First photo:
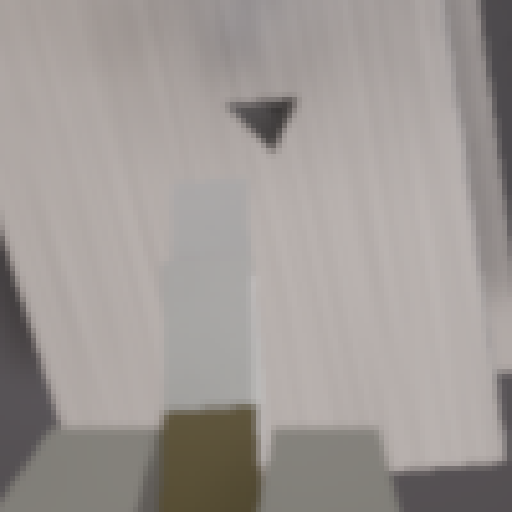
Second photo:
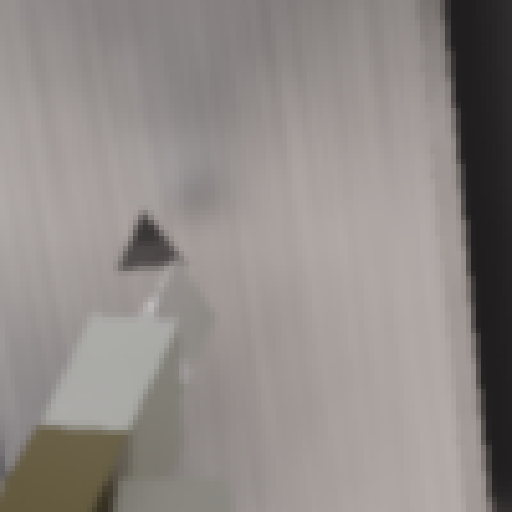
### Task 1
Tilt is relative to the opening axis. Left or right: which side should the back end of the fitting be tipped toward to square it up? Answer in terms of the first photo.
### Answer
Left

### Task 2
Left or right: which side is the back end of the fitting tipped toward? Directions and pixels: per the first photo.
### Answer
Right

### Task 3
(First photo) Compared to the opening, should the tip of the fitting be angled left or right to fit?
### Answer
Right.

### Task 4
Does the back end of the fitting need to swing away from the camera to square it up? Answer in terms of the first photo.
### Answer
Yes

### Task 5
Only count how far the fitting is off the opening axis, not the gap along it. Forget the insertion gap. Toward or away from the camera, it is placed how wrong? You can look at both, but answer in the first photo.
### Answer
Too far away from the camera

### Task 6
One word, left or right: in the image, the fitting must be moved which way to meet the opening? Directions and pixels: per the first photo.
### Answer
right

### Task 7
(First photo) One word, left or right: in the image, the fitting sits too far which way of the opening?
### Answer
left
